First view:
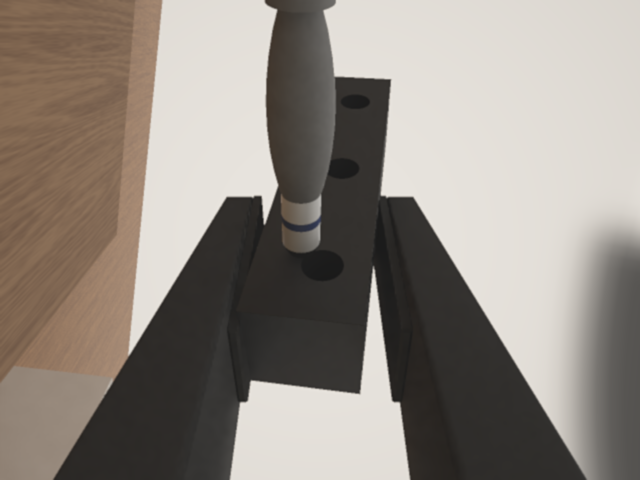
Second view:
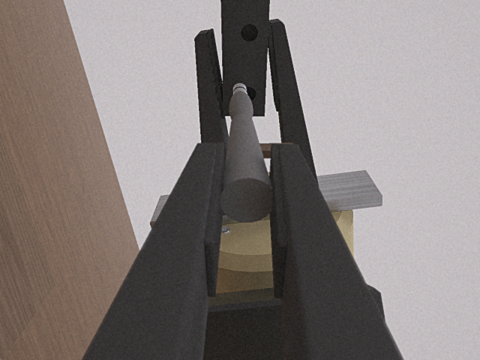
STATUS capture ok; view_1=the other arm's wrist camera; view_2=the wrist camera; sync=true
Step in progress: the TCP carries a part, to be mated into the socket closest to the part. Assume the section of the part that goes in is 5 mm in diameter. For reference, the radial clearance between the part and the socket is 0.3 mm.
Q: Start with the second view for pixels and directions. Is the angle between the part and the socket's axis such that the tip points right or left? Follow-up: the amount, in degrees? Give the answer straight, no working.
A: left, 2°
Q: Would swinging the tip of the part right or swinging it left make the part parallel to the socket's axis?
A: right
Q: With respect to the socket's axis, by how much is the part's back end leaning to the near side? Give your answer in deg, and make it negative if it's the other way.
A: 3
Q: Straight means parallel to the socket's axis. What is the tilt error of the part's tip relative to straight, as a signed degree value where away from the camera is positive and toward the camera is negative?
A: +3°
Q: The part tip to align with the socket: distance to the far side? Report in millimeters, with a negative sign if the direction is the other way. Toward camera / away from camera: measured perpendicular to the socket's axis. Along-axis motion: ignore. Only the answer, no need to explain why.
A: 2.3
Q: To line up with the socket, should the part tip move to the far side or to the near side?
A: far side
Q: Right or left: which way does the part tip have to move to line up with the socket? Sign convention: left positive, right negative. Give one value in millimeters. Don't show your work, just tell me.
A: -3.3
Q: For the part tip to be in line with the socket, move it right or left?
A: right
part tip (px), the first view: (301, 249)
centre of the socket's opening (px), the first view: (322, 265)
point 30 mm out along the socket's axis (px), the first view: (316, 41)
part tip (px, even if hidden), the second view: (239, 88)
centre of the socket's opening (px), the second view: (248, 94)
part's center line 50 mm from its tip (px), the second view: (244, 153)
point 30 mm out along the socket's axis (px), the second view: (249, 132)
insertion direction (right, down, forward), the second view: [0.01, -0.58, 0.82]
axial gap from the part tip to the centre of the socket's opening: 0.3 mm
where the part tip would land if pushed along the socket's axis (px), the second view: (239, 88)
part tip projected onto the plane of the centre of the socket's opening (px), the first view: (301, 250)
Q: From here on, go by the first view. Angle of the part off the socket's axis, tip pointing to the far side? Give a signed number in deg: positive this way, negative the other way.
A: -2
